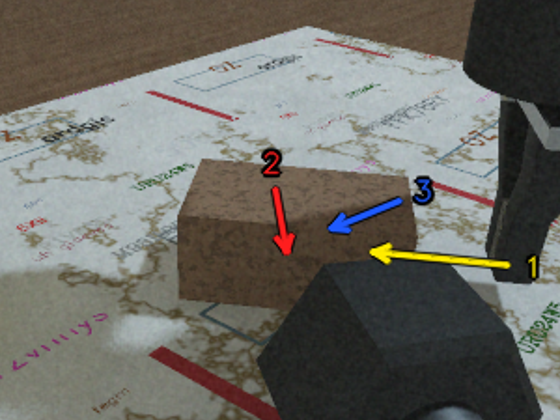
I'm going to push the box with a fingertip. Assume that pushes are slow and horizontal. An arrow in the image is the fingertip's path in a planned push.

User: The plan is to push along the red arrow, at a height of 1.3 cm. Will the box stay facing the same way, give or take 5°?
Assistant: No
